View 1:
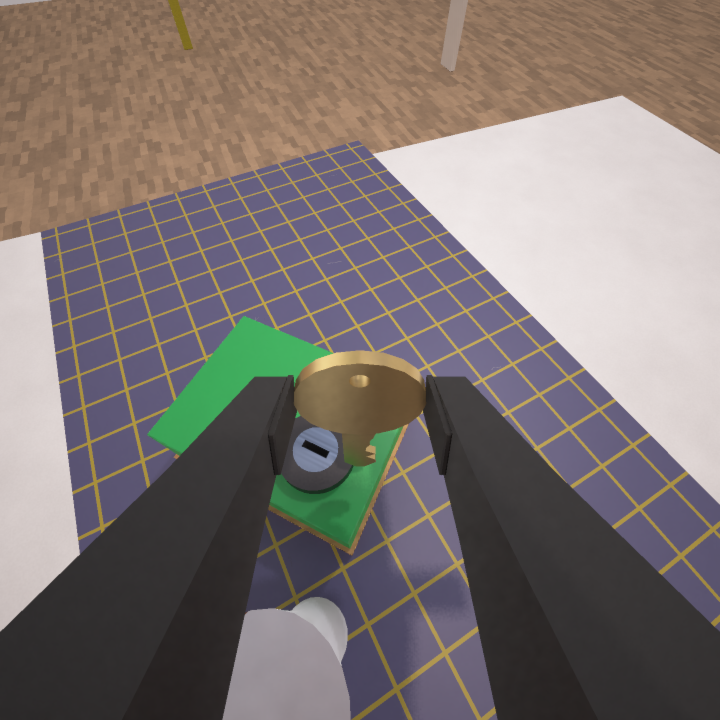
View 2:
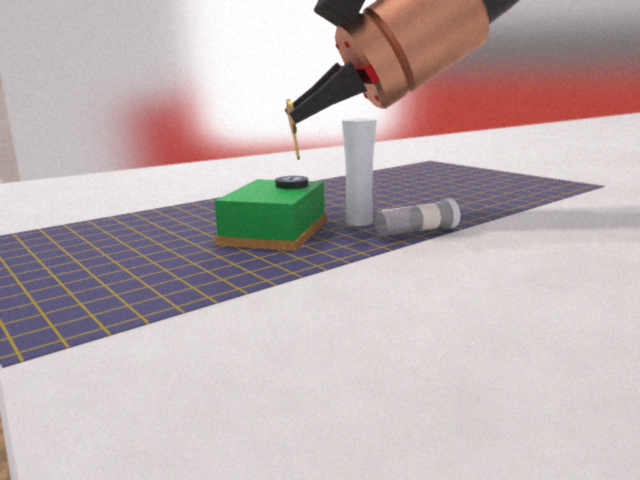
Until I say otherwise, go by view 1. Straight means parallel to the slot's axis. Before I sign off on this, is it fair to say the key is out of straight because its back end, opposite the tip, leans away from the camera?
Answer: Yes
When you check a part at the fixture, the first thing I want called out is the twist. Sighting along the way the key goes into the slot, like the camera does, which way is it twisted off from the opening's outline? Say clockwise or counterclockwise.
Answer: counterclockwise
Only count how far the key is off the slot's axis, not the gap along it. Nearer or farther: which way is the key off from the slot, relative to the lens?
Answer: Nearer
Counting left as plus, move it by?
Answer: 12 mm
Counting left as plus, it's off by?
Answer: -12 mm
